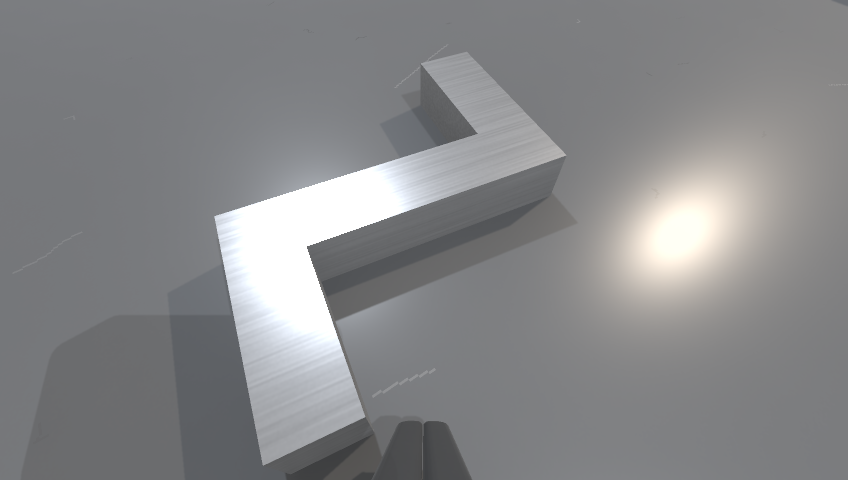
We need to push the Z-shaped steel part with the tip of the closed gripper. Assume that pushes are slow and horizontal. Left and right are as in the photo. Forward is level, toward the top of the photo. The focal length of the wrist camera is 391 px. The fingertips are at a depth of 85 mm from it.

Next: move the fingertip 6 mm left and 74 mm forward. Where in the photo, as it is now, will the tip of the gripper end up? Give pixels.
(405, 182)

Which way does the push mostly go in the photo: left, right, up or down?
up

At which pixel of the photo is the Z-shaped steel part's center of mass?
(402, 204)

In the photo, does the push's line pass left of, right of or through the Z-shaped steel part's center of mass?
Through it

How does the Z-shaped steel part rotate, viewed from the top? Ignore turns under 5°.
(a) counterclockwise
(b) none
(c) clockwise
b
